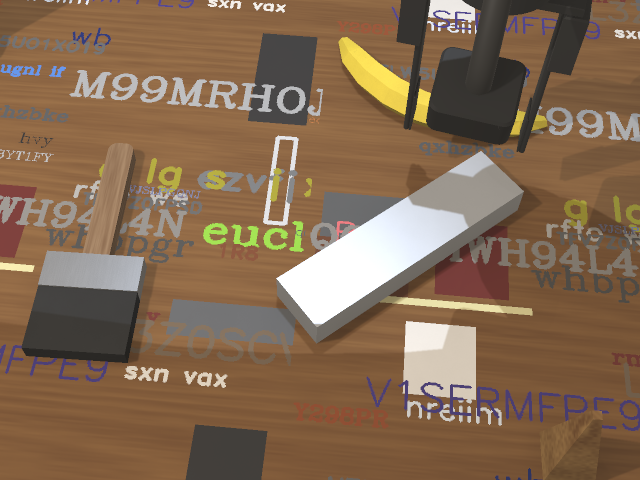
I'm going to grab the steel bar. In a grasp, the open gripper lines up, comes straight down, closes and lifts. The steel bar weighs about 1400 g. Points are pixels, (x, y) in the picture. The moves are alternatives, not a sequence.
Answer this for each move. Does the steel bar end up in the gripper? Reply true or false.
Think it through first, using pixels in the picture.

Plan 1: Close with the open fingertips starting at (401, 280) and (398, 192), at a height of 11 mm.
Way in: a finger hits the steel bar at (401, 271).
Answer: false

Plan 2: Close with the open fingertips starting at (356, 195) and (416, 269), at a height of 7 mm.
Way in: a finger hits the steel bar at (432, 252).
Answer: false

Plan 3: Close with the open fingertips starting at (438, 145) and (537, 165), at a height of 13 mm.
Way in: clear.
The fingers overlap it by 10 mm from their tips.
They meet a corner or a slope.
That's too steep for friction to hold.
Answer: false

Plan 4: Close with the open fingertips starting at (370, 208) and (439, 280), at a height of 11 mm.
Way in: clear.
The fingers overlap it by 12 mm from their tips.
Width at the pads: 43 mm
Once gripped, the pads press on it head-on.
Weight: about 1400 g
Center of mass: (402, 242), 1 mm horizontally from the middle of where it's gripped
The pads can hold that.
Answer: true

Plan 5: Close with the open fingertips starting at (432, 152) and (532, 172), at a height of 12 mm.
Way in: clear.
The fingers overlap it by 10 mm from their tips.
They meet a corner or a slope.
That's too steep for friction to hold.
Answer: false

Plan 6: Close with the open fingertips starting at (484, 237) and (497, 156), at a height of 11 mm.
Way in: clear.
The fingers overlap it by 11 mm from their tips.
They meet a corner or a slope.
That's too steep for friction to hold.
Answer: false
